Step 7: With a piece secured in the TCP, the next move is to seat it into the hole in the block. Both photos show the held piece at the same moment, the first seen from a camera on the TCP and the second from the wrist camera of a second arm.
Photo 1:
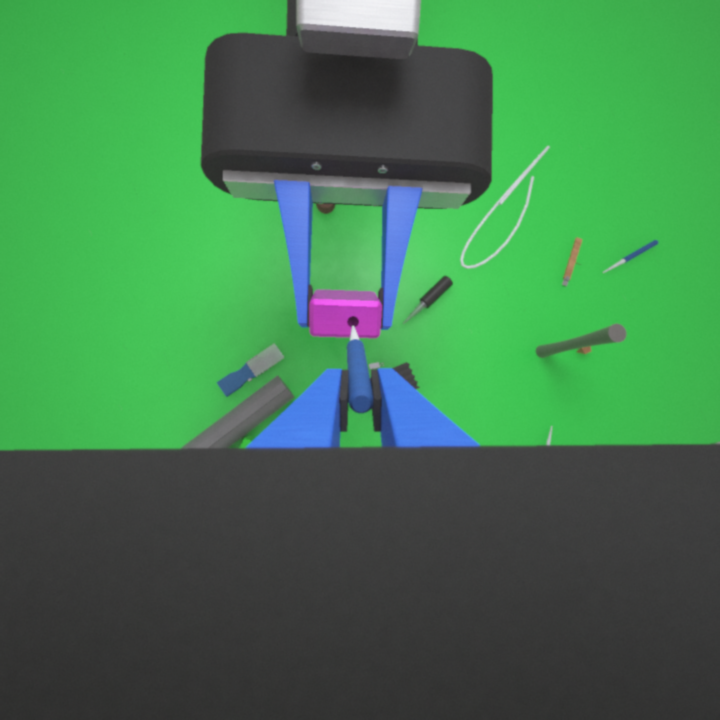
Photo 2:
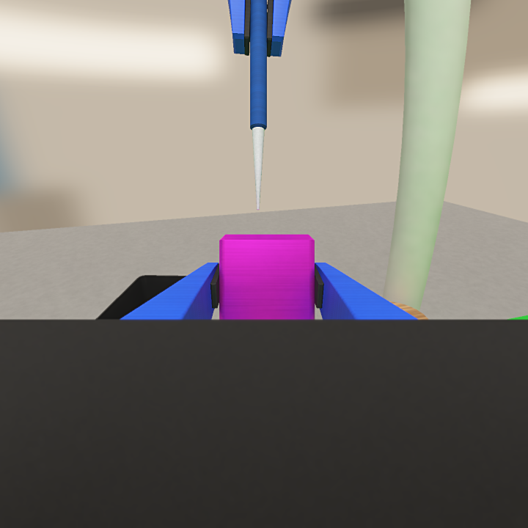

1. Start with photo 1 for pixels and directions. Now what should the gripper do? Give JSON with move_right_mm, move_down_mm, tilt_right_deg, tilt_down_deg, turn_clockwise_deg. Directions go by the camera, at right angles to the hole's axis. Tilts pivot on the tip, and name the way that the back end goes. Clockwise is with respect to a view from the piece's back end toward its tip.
{"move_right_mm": 0.3, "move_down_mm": 0.1, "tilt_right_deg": 0, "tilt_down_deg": 0, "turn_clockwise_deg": 0}
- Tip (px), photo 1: (353, 327)
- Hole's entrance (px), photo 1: (353, 321)
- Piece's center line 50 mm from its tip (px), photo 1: (356, 359)
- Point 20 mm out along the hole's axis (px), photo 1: (354, 331)
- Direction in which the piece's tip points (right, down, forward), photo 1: [-0.04, -0.33, 0.94]
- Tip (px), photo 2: (258, 209)
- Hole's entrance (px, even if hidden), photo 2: (257, 236)
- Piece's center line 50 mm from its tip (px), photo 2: (258, 89)
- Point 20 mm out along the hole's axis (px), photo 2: (257, 188)
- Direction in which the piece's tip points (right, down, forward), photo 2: [0.00, 1.00, 0.00]
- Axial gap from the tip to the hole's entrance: 11.2 mm
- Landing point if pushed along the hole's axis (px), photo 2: (258, 236)
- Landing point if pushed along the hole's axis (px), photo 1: (352, 321)
